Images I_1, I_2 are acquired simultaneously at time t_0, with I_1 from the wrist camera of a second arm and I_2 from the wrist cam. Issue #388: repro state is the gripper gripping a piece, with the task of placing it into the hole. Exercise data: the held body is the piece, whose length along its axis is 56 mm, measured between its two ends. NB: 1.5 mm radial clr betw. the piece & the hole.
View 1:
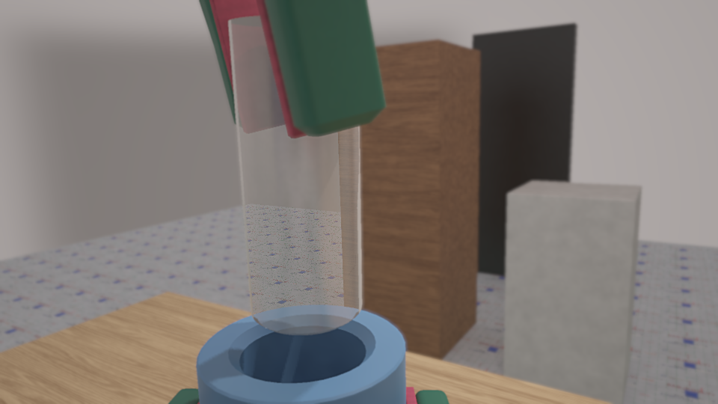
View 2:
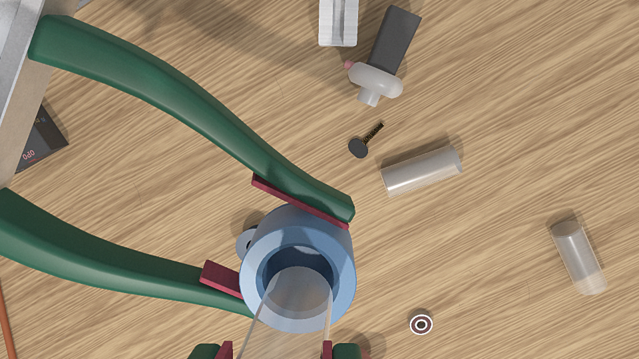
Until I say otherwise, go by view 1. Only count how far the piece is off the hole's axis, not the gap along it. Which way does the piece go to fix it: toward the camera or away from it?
Toward the camera, 1.7 mm.

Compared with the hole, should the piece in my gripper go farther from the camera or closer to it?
It should go closer to the camera.

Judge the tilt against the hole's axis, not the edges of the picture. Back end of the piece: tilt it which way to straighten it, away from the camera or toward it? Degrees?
Away from the camera, 4°

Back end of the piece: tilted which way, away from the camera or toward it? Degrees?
Toward the camera, 4°

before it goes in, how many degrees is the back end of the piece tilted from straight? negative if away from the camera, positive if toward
+4°

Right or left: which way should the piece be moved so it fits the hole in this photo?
left
